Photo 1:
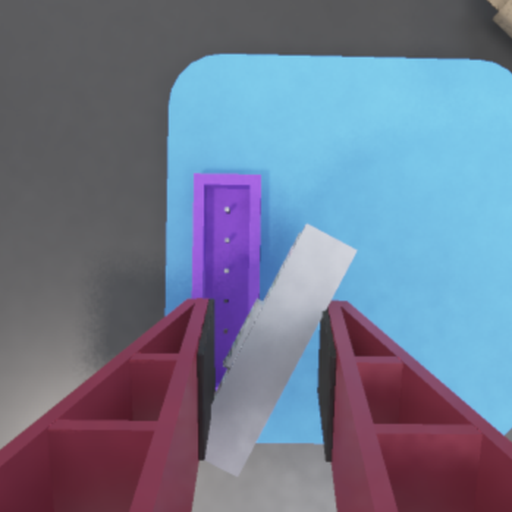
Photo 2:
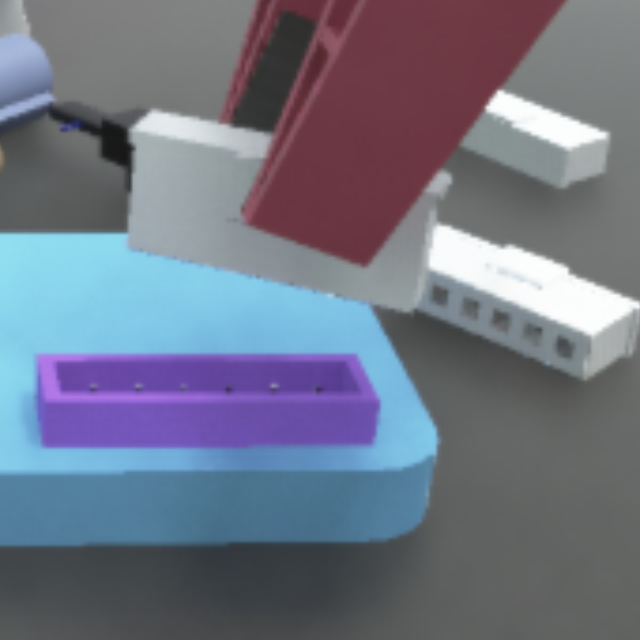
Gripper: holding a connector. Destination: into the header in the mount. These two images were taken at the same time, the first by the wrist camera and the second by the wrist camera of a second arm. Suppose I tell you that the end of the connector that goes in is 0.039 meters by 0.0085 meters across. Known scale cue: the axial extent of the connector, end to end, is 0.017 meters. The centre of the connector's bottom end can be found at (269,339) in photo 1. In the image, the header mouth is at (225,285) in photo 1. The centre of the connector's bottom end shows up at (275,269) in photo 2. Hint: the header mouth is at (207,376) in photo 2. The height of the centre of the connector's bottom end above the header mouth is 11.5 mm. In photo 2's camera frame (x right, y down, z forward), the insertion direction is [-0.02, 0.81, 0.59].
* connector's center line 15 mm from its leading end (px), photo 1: (271,349)
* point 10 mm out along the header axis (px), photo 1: (223,286)
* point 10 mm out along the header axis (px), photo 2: (214,307)
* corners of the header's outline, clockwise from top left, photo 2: (53,360), (346,361), (361,393), (59,393)
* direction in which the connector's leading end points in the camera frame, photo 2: [-0.05, 0.82, 0.58]
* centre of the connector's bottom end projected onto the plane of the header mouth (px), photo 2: (266,346)
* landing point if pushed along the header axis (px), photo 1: (268,335)

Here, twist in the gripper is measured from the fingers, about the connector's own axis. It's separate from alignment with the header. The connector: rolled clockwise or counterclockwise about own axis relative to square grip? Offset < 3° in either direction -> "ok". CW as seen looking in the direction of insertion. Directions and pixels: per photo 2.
clockwise

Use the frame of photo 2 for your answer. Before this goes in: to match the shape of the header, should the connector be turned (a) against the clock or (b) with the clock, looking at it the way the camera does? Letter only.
a

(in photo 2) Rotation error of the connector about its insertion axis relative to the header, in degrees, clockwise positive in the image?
+27

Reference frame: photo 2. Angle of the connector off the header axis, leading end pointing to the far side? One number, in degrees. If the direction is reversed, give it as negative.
-1

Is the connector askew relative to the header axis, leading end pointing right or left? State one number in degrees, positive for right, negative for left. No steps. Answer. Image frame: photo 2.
-1

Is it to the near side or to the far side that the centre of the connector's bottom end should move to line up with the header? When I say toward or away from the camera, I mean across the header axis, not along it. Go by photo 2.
near side
